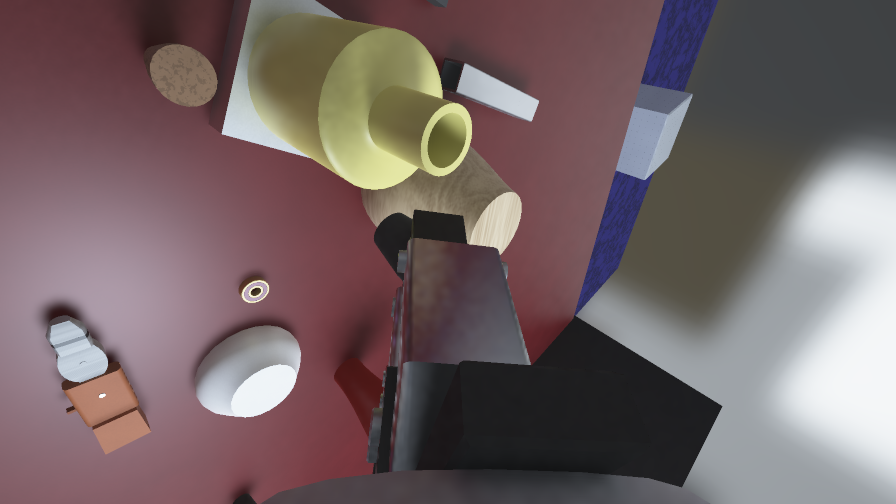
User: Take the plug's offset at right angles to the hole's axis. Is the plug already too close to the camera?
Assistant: Yes
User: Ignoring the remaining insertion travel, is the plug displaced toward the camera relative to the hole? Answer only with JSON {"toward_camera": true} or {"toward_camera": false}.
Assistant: {"toward_camera": true}
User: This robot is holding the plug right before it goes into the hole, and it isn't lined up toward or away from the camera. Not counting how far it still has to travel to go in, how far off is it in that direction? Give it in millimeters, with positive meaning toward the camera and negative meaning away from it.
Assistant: +8.0 mm
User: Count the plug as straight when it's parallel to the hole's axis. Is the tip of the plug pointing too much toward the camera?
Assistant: Yes
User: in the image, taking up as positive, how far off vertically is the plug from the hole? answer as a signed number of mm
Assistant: -37.0 mm
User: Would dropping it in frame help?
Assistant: No
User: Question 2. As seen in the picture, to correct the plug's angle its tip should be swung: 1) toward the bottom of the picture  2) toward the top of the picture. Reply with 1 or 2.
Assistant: 1
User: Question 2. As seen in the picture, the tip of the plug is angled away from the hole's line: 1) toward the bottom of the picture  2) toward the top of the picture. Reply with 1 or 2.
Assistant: 2
